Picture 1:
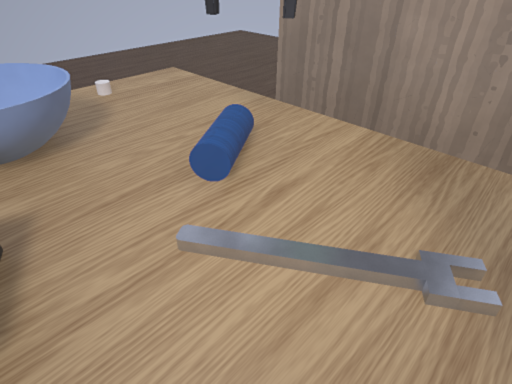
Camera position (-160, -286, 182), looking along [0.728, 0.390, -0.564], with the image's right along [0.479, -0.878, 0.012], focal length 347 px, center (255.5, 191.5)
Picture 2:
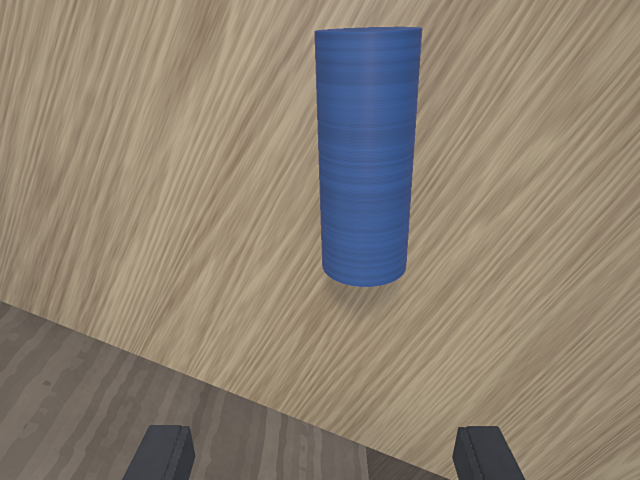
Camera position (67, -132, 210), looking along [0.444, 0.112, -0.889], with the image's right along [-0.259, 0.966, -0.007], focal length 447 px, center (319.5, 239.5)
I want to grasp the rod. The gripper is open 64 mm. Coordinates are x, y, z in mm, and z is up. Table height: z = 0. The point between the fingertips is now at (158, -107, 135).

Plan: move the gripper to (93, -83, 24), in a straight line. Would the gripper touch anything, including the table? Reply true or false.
true
